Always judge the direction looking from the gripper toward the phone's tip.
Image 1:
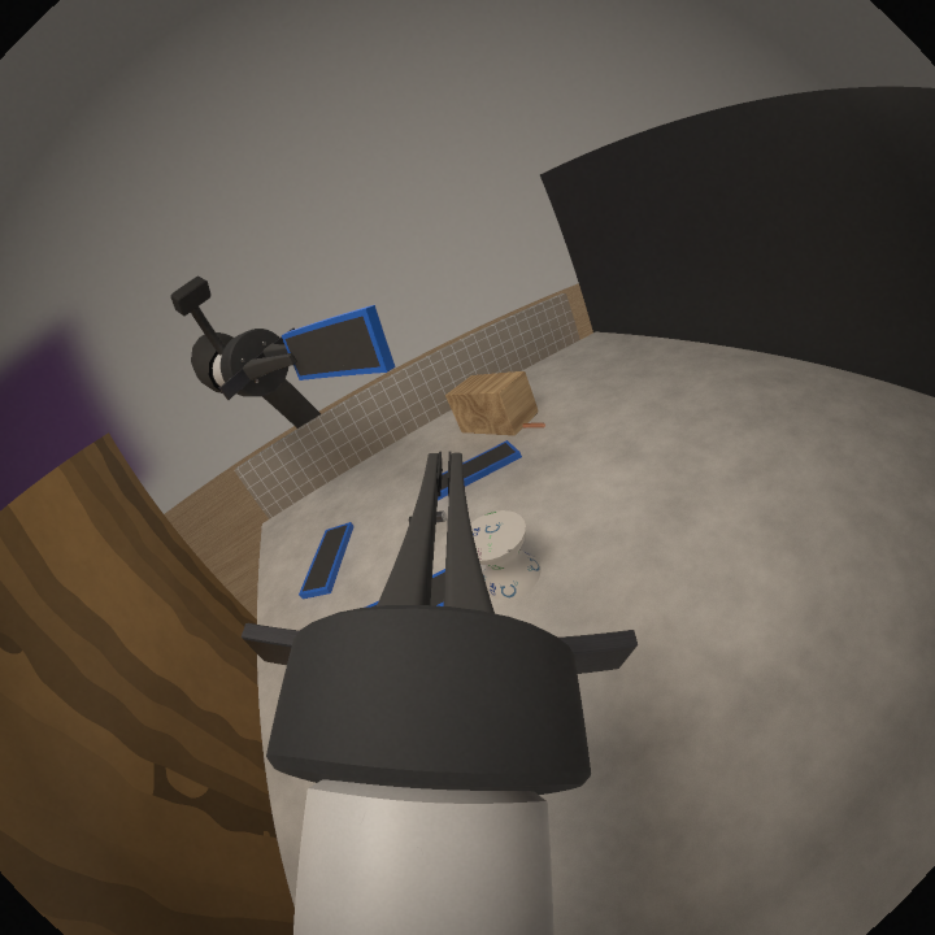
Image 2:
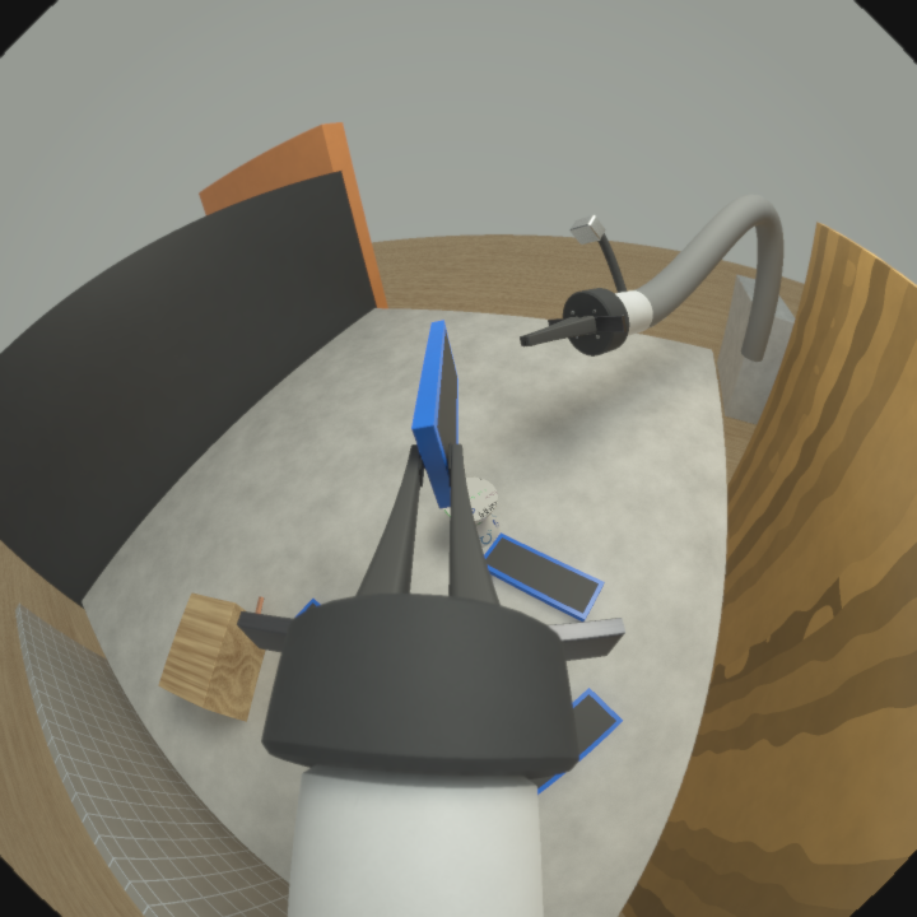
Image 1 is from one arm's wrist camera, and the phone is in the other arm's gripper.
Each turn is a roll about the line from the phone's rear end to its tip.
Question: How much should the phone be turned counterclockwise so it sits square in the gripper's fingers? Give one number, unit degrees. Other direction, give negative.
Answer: -11
